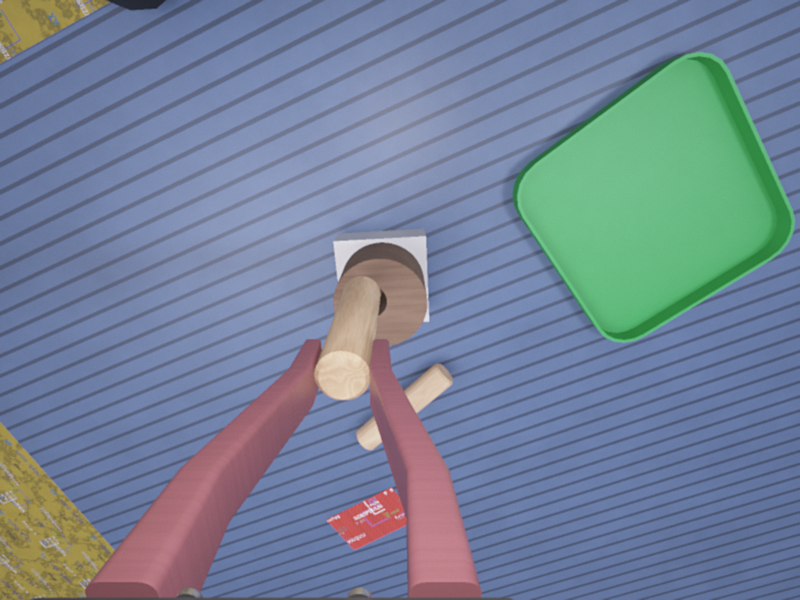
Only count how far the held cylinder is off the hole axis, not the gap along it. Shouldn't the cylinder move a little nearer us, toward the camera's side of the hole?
No

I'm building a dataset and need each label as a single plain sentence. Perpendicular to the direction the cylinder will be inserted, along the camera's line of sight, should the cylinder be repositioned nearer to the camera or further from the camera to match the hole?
It should be repositioned further from the camera.

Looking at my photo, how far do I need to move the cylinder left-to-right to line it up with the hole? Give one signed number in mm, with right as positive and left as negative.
+6.3 mm

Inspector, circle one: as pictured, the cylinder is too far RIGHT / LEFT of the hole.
Left
